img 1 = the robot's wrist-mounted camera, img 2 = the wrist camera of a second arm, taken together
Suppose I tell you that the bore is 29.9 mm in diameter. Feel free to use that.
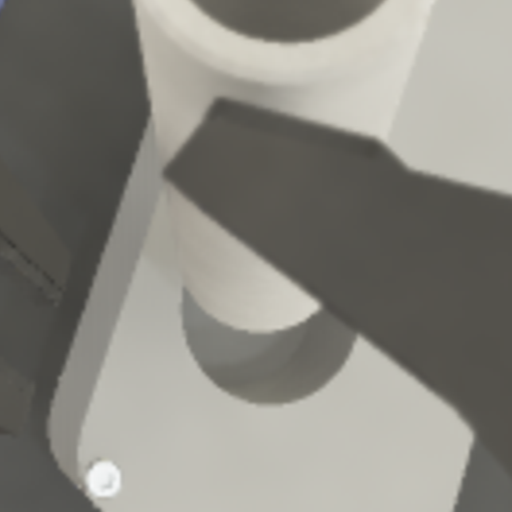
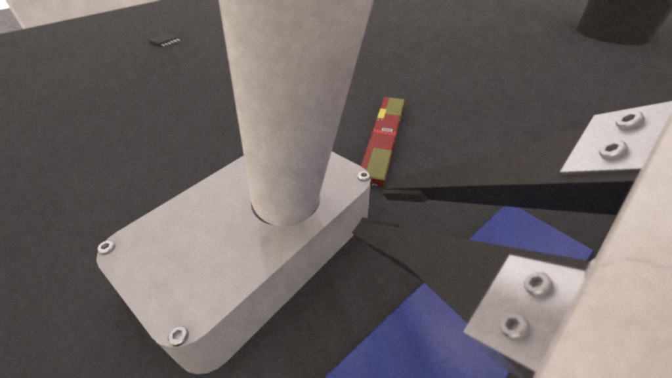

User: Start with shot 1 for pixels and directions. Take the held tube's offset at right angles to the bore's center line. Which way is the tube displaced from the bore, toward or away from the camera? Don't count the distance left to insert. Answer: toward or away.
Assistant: toward
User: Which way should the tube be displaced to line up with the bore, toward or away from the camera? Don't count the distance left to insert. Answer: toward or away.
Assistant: away
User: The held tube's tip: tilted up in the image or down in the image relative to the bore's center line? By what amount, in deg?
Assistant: Down, 10°
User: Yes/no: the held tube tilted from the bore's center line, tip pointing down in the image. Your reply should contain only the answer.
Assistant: Yes
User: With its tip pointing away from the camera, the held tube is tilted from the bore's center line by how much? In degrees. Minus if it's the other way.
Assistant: 19
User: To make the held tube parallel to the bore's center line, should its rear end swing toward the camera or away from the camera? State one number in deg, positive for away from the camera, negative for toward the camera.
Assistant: 19
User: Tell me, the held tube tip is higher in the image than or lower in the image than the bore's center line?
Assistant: Higher
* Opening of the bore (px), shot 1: (272, 307)
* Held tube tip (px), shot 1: (259, 246)
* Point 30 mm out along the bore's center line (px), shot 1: (339, 326)
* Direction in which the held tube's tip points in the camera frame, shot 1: [0.06, 0.39, 0.92]
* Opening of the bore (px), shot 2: (286, 199)
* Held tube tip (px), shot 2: (284, 195)
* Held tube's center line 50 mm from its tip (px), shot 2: (290, 106)
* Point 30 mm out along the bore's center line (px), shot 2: (276, 142)
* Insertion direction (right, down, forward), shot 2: [0.01, 0.72, 0.70]
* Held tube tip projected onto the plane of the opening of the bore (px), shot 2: (289, 220)
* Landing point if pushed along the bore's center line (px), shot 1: (231, 241)
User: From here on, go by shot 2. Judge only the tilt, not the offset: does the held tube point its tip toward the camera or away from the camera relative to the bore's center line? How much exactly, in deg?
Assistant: Away, 21°
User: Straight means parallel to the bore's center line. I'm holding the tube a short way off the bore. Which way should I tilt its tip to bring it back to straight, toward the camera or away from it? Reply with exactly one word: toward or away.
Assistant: toward
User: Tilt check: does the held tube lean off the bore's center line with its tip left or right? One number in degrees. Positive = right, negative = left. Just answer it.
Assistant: -6
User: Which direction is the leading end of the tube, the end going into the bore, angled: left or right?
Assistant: left
